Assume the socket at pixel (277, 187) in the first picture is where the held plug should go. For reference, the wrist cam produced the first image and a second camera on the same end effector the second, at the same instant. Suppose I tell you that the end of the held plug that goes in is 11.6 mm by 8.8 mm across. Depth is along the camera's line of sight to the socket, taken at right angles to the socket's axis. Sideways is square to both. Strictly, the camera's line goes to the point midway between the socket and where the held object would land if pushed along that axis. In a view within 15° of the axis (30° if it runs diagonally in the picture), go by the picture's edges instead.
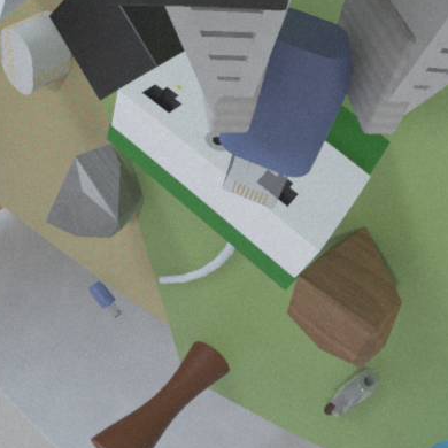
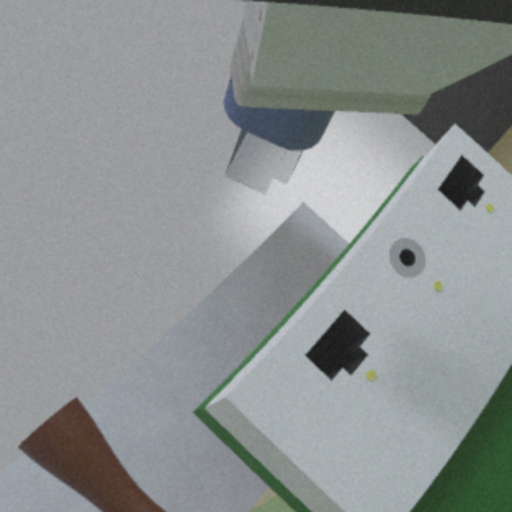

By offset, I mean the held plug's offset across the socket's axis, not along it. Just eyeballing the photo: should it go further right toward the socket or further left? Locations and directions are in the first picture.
It should go further right.

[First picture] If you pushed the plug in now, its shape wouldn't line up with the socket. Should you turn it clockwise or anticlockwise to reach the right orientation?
Turn it clockwise.

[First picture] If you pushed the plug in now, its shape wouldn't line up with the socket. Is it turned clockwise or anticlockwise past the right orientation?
It's turned anticlockwise past it.

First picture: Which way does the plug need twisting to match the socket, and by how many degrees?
Clockwise, 17°

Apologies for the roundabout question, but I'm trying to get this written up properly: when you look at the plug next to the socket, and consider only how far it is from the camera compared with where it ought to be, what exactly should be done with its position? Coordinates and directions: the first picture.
Move it farther from the camera

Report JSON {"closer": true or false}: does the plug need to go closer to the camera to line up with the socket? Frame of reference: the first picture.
{"closer": false}

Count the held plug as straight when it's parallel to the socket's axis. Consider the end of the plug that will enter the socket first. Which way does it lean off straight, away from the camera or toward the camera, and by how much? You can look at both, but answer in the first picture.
Away from the camera, 5°

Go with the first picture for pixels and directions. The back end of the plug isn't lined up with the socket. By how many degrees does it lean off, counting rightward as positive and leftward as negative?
-5°
